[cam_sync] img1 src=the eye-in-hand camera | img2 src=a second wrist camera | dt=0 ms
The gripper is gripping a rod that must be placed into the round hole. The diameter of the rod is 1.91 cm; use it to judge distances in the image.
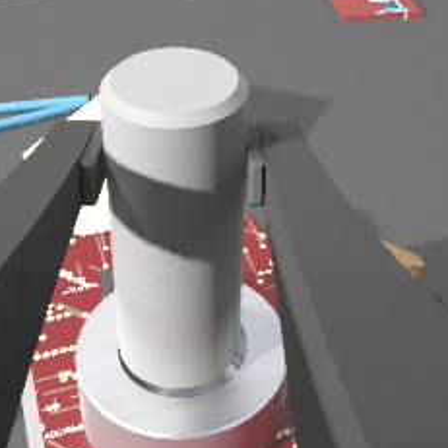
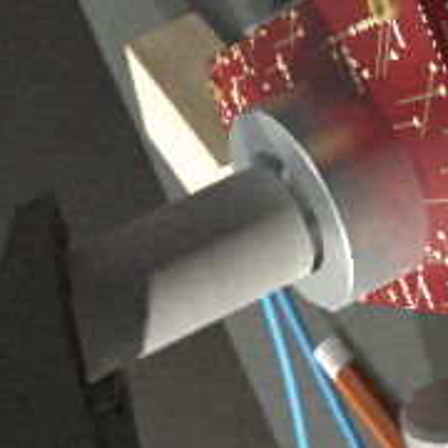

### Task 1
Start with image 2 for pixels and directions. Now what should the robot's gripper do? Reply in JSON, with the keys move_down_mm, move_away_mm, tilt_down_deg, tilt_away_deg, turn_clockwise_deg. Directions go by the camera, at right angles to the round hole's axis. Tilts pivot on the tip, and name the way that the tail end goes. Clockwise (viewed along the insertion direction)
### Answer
{"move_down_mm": -0.5, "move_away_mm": 0.1, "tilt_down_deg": 0, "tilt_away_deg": 0, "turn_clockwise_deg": 0}
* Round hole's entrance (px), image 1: (182, 343)
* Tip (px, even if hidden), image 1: (180, 344)
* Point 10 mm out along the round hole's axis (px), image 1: (182, 299)
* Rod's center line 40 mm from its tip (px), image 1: (175, 138)
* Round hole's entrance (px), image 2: (284, 212)
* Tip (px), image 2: (285, 215)
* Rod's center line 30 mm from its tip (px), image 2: (113, 300)
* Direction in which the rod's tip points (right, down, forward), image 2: [0.89, -0.44, 0.12]
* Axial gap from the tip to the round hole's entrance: 0.2 mm
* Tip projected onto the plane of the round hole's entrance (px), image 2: (286, 215)
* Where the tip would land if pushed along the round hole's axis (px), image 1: (180, 345)
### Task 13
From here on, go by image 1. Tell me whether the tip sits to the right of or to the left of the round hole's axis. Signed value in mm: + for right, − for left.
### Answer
-0.5
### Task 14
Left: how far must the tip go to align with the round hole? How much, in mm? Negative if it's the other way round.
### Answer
-0.5
